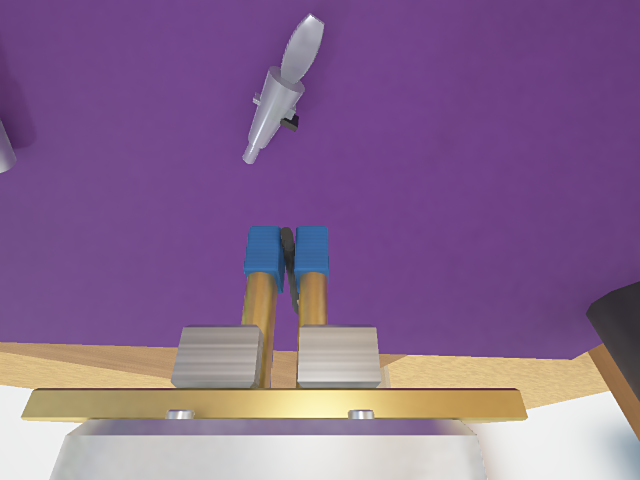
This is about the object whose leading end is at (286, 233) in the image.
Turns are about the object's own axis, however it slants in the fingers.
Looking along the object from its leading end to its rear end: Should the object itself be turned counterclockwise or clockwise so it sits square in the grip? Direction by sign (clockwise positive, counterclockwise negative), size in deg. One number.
+20.0
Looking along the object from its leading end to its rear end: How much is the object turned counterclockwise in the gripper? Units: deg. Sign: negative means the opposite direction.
+20.0
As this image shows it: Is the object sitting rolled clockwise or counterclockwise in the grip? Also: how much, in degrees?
counterclockwise, 20.0°
